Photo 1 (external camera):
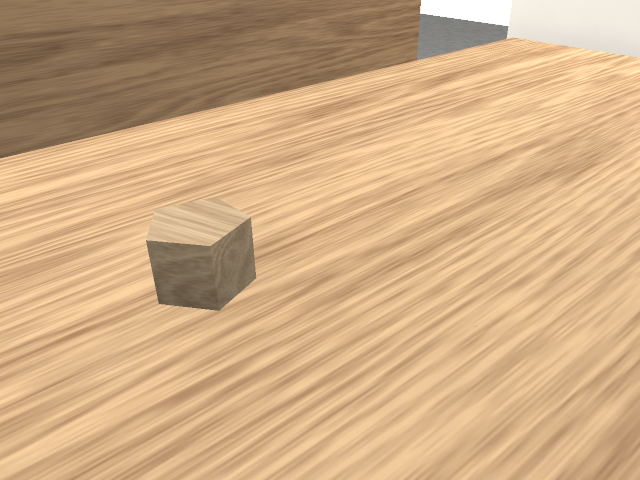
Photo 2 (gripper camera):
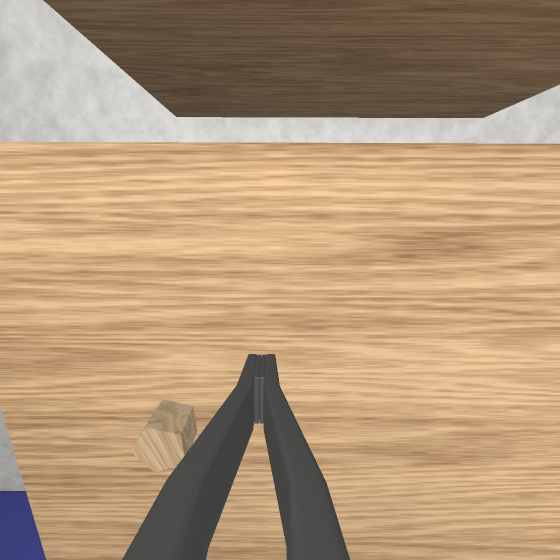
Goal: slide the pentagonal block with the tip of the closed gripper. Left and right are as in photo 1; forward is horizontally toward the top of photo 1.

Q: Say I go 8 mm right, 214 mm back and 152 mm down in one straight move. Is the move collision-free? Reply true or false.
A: false
